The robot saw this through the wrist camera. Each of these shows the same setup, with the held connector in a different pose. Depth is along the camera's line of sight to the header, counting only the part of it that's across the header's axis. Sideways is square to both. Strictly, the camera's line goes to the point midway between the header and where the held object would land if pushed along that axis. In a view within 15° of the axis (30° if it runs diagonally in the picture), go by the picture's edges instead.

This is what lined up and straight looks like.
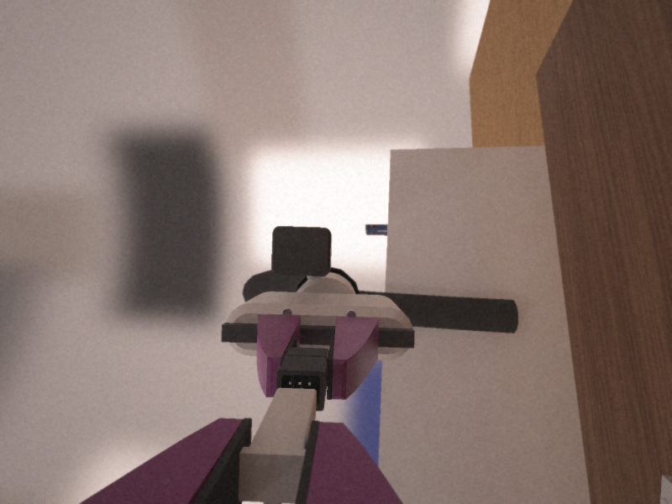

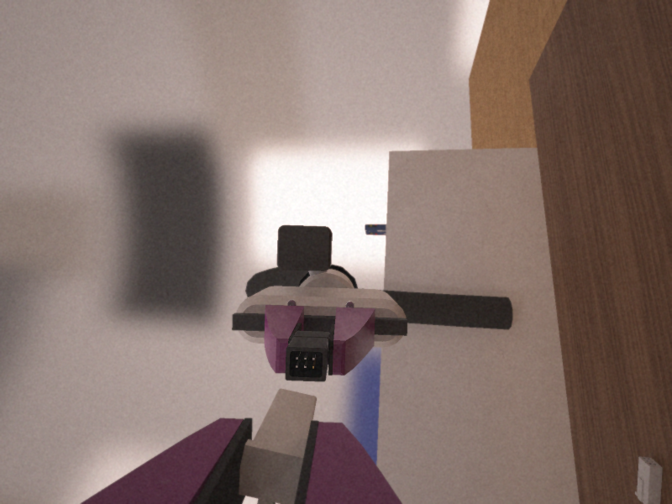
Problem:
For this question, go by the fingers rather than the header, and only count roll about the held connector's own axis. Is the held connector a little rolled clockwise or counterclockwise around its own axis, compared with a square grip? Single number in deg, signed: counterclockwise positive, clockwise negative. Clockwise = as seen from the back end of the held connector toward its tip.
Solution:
-11
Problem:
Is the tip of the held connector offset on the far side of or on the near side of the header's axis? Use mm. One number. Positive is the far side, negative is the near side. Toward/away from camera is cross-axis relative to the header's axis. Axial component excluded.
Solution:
+2.7
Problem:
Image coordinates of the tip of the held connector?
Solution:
(294, 407)
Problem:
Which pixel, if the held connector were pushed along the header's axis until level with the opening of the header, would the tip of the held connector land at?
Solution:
(305, 372)
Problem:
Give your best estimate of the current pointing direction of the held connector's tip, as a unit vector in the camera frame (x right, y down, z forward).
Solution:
[0.00, 0.05, 1.00]

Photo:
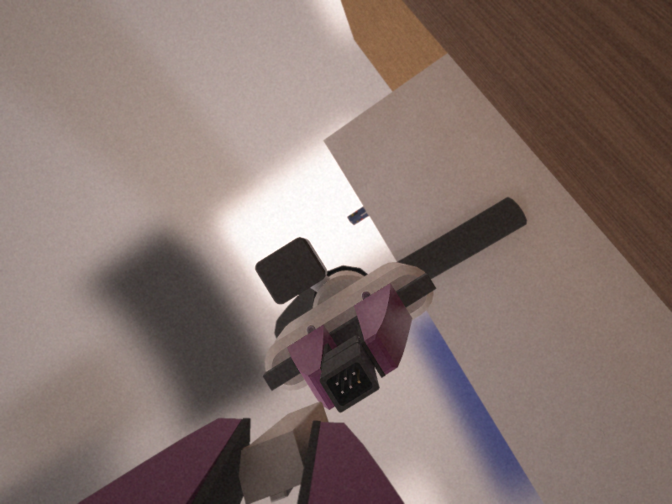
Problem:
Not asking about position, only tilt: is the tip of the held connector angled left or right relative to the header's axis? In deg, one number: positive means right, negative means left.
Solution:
+9
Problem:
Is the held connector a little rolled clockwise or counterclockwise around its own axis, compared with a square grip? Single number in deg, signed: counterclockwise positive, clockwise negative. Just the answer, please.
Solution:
+23
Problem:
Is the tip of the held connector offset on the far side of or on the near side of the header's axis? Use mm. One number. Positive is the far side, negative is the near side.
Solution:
+8.6
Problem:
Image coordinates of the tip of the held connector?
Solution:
(308, 423)
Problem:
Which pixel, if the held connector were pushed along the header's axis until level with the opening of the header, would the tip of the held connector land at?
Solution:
(311, 408)
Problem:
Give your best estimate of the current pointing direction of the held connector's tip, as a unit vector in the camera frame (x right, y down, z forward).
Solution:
[0.15, 0.24, 0.96]

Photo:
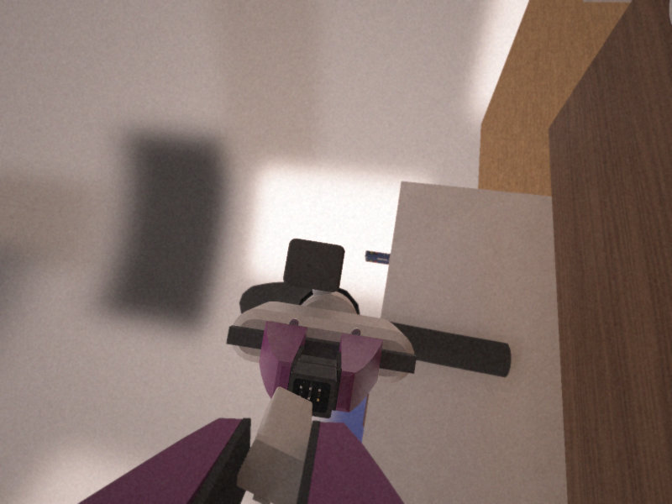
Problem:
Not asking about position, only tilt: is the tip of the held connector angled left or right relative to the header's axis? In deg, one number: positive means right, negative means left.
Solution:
-4
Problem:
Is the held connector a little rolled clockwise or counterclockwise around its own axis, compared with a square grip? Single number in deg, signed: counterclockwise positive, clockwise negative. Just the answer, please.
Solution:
-25
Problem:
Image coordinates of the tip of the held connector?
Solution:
(288, 408)
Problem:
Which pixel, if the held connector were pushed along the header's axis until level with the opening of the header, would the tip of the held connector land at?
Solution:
(294, 393)
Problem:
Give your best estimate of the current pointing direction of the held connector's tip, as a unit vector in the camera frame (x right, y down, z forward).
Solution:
[-0.07, 0.06, 1.00]

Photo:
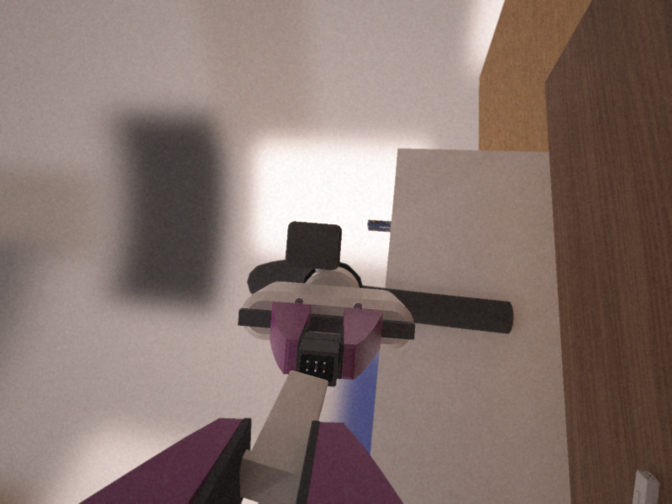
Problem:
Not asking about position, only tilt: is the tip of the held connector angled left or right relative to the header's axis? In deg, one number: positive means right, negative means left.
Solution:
+3
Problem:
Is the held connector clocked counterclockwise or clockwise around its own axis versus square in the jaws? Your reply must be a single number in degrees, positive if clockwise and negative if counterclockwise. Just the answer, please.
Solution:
+11
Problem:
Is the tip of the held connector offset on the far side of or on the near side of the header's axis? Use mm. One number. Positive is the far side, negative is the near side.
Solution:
-3.6
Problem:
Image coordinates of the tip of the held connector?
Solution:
(306, 387)
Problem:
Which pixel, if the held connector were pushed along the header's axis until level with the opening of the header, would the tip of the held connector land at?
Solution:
(314, 357)
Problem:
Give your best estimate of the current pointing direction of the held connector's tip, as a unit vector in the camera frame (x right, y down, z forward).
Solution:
[0.13, -0.21, 0.97]

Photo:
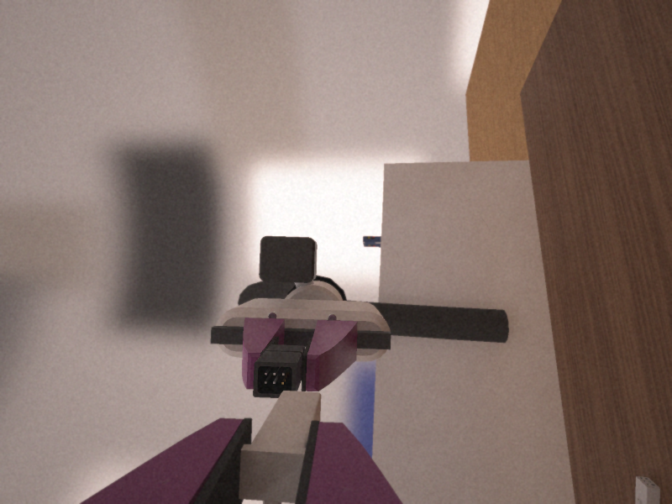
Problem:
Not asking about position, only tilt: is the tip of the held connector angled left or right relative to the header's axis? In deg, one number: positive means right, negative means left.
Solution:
+3
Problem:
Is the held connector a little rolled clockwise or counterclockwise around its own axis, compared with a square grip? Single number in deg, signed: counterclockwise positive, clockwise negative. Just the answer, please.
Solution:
0
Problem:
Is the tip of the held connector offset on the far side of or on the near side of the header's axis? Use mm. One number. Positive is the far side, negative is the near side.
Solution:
-5.0
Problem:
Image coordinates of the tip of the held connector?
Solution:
(301, 406)
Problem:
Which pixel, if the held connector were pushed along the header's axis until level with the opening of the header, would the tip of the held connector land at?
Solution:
(309, 379)
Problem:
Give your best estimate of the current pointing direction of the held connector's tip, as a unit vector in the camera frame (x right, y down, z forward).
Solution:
[0.06, 0.04, 1.00]

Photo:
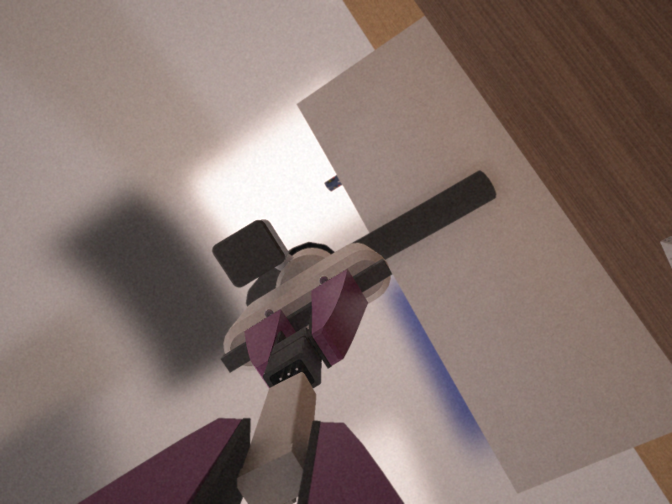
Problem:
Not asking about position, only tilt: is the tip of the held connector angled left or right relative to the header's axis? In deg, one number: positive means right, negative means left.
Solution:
+1
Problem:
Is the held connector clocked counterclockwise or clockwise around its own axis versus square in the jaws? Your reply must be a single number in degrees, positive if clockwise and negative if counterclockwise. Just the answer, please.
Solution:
-29
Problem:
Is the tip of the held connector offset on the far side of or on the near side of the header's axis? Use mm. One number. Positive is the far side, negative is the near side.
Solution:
-2.1
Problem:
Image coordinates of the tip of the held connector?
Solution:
(292, 392)
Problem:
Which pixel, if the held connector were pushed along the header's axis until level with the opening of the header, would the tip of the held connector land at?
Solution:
(296, 373)
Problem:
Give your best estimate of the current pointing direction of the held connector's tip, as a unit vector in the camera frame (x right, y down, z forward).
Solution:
[-0.03, -0.14, 0.99]

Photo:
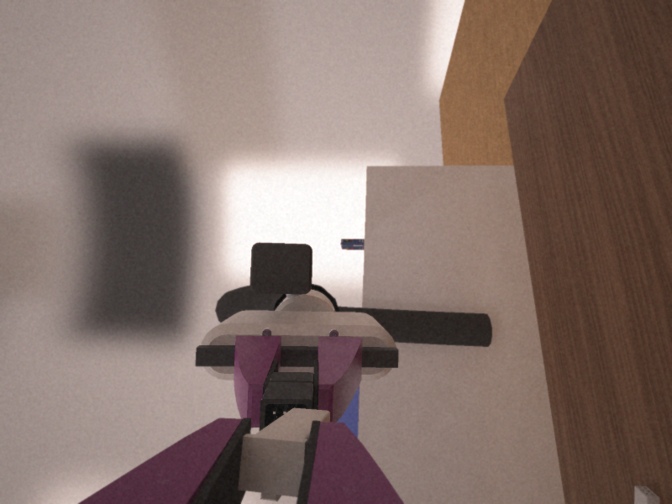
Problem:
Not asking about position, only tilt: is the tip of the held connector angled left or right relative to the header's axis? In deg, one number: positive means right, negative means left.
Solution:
+14
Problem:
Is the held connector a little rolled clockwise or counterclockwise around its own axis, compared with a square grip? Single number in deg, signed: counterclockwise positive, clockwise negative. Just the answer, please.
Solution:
0
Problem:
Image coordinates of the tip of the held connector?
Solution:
(310, 425)
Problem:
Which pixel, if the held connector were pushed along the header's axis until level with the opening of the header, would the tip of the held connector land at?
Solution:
(310, 420)
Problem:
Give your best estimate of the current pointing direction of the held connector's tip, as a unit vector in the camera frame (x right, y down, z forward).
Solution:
[0.15, 0.27, 0.95]
